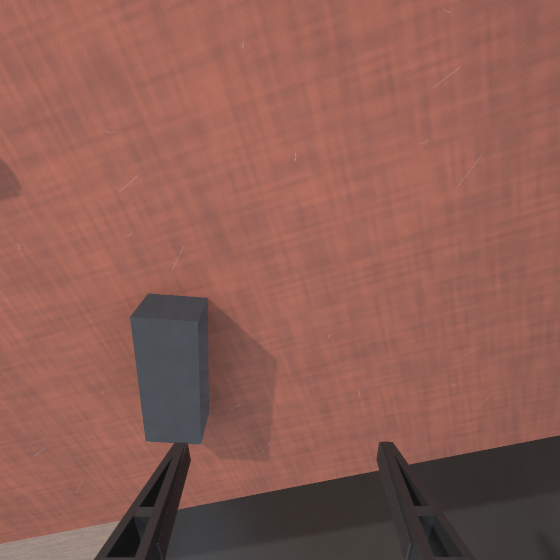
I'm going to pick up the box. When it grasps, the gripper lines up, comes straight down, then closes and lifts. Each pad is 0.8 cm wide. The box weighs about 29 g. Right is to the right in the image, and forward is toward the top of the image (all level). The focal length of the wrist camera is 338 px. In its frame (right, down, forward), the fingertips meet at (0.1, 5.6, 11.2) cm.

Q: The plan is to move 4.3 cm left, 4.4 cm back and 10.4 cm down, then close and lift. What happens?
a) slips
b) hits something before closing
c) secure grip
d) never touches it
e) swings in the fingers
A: b

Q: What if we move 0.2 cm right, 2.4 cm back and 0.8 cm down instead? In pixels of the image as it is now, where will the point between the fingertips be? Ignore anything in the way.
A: (287, 476)

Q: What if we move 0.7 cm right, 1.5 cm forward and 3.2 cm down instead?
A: (301, 353)
